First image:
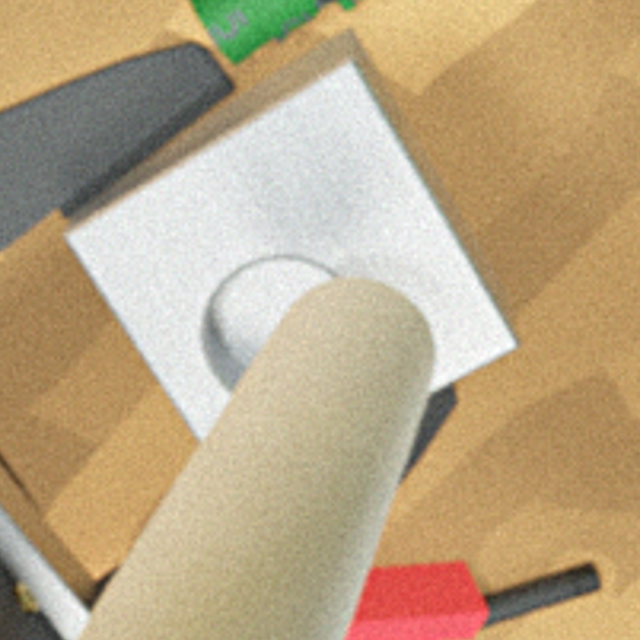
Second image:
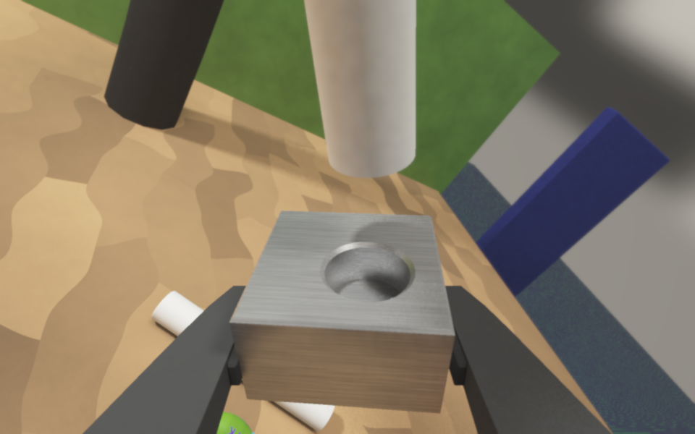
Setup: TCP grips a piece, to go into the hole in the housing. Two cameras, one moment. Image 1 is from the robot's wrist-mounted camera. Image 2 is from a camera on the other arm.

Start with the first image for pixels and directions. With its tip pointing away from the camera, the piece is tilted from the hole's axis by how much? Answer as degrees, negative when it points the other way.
0

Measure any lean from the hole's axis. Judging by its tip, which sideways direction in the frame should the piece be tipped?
Left

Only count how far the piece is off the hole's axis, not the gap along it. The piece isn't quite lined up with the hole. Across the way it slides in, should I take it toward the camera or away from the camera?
away

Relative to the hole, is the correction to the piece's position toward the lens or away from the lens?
Away from the lens
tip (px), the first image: [354, 355]
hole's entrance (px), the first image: [281, 335]
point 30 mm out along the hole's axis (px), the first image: [273, 412]
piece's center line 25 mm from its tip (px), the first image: [319, 427]
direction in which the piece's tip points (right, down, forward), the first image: [0.32, -0.39, 0.86]
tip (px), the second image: [371, 154]
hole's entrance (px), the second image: [367, 268]
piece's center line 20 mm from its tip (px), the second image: [364, 66]
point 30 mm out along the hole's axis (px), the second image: [370, 151]
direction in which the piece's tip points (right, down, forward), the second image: [0.10, 0.79, 0.61]
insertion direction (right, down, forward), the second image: [0.01, 0.86, 0.51]
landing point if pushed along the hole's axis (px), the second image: [369, 242]
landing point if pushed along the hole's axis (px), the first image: [353, 295]
